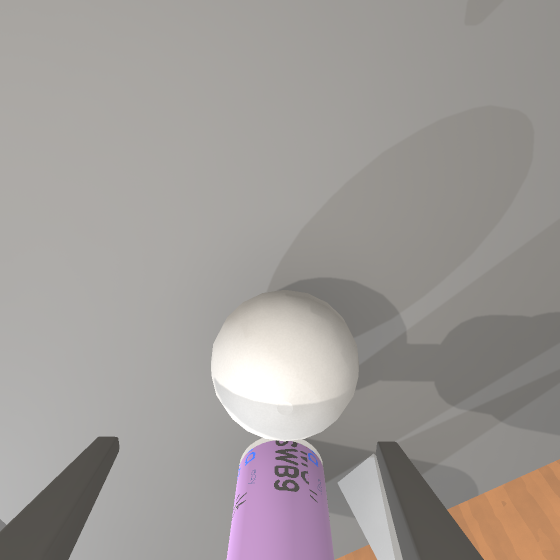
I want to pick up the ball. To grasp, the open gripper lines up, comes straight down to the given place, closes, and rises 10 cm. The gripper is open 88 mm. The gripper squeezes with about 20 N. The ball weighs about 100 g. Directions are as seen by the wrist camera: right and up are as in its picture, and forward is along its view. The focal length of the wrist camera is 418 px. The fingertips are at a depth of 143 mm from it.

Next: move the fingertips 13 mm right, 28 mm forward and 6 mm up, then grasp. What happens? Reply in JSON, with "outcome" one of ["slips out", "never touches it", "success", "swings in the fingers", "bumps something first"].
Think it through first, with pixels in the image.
Open fingertips: (177, 402) and (393, 405)
Their height above the table: 65 mm
Way in: clear.
The fingers overlap it by 4 mm from their tips.
They meet a corner or a slope.
That's too steep for friction to hold.
Answer: {"outcome": "slips out"}

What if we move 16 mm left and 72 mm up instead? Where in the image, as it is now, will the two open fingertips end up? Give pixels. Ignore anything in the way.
(71, 231) and (328, 235)

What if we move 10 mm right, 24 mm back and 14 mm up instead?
(121, 427) and (429, 433)

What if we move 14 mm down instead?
(119, 482) and (376, 487)
